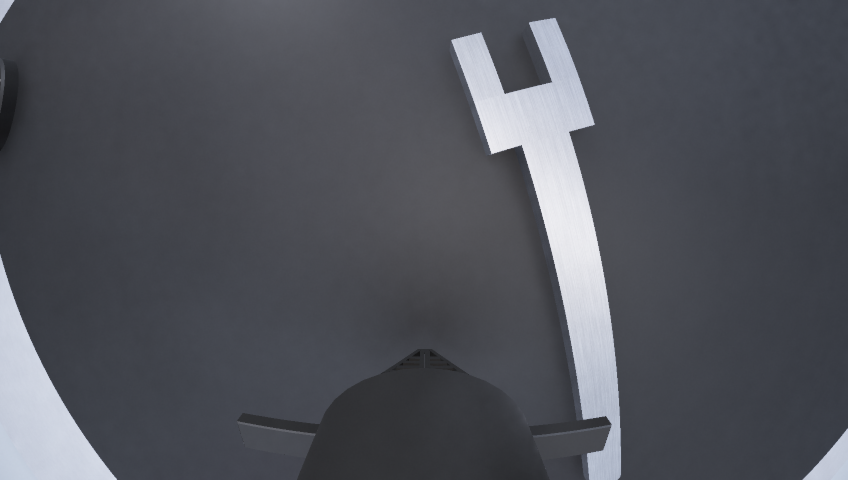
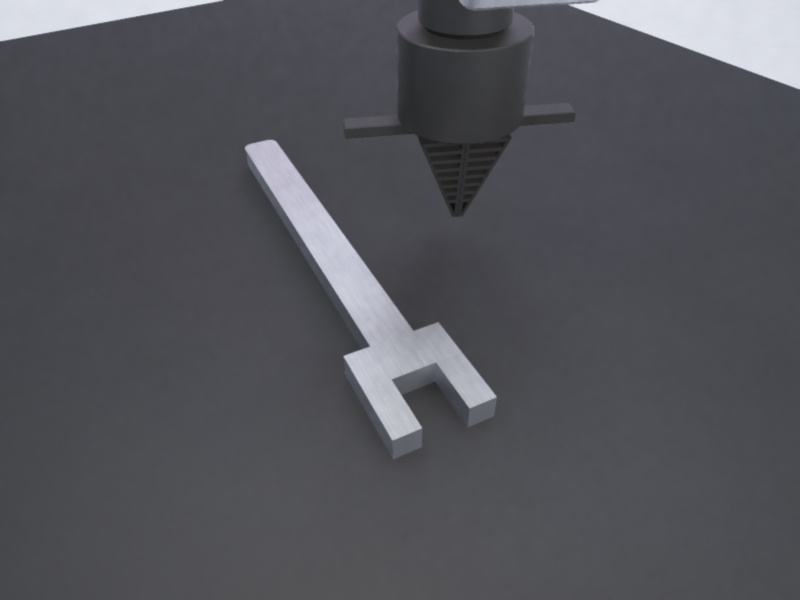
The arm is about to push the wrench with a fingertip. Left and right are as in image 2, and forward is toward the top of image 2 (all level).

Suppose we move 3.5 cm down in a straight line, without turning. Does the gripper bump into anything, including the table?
Yes
